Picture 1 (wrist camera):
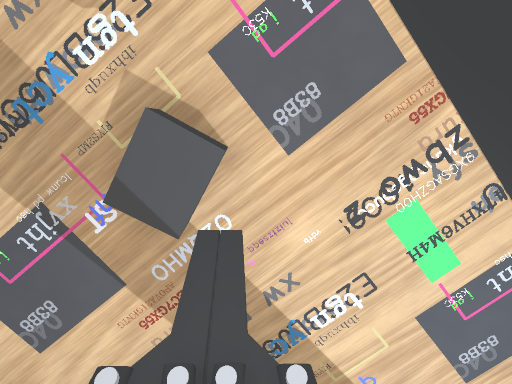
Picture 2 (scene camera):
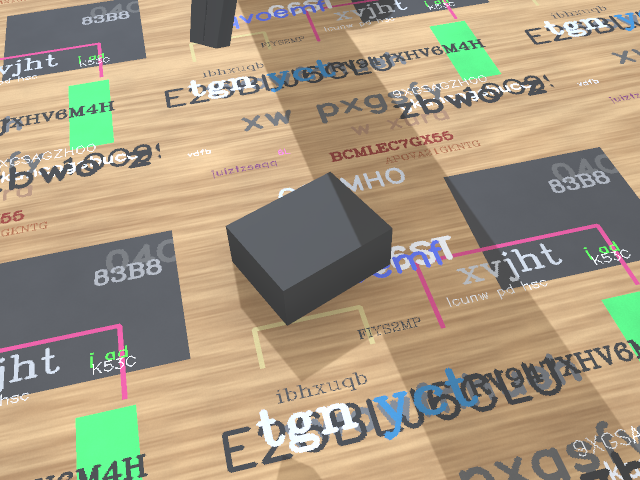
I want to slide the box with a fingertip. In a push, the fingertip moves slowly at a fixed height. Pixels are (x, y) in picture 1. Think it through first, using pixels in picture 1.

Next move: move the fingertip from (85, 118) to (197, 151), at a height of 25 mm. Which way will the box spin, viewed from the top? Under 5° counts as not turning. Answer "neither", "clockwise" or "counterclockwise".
Center of mass: (168, 173)
Looking along the push, its line passes 23 mm left of the center of mass.
Pushing on the left turns it clockwise.
Answer: clockwise
